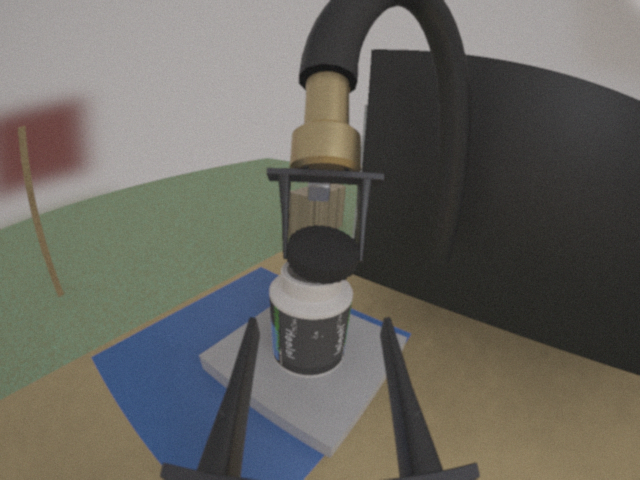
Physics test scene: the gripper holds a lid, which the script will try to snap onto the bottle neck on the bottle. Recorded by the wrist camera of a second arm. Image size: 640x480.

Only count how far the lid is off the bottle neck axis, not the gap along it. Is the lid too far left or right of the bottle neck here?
right

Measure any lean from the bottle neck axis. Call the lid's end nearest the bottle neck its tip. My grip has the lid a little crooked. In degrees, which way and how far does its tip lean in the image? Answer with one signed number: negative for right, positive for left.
4°

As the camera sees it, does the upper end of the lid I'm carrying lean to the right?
Yes

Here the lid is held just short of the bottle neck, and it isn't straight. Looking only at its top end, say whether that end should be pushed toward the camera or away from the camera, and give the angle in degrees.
Away from the camera, 12°
